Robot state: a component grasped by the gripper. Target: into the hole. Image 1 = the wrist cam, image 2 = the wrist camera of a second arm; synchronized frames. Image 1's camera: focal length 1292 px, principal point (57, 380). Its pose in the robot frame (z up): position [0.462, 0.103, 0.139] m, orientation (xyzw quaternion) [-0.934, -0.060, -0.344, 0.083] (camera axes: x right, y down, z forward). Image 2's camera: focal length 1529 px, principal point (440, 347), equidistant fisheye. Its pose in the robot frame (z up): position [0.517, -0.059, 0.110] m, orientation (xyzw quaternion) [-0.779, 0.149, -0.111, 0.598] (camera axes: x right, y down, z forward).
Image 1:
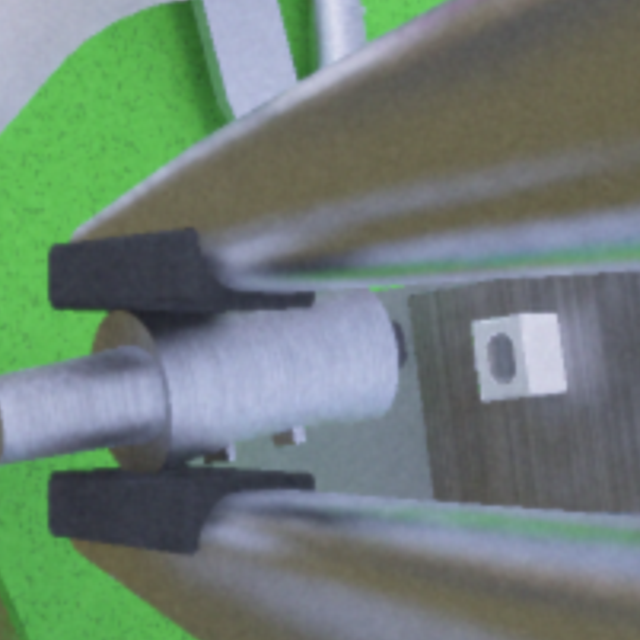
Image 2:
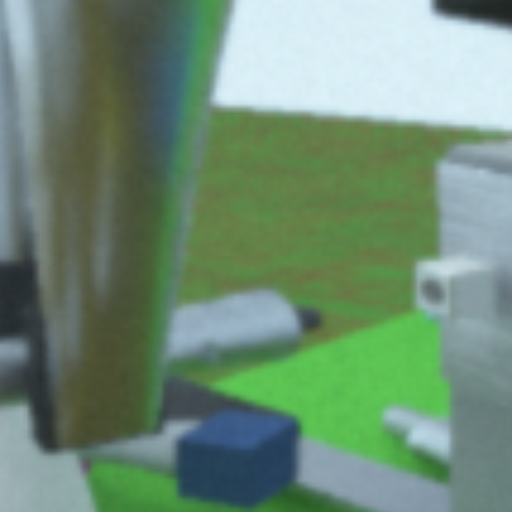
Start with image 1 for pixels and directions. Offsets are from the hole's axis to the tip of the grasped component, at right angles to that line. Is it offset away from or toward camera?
Away

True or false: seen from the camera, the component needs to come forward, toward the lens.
True

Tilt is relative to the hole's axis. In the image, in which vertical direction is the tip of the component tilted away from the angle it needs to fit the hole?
Up

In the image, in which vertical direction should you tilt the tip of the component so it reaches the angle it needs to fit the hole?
Down
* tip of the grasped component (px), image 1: (394, 344)
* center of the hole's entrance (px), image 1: (500, 358)
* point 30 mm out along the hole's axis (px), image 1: (341, 371)
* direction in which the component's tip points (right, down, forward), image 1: [0.74, -0.13, 0.66]
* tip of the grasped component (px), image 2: (312, 317)
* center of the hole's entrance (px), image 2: (433, 292)
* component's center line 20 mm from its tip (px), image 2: (184, 341)
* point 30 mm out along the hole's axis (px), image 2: (243, 322)
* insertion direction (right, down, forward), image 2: [0.83, -0.15, 0.54]
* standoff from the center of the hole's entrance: 18.3 mm
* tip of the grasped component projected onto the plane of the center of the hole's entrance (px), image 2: (423, 299)
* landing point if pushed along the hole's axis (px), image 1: (486, 338)

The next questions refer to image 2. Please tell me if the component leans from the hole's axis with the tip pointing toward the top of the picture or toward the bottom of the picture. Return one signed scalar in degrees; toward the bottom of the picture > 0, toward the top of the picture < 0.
-1

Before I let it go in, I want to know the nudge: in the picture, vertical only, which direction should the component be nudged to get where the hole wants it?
Up

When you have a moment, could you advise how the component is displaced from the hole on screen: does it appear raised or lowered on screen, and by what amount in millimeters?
Lowered, 0.7 mm
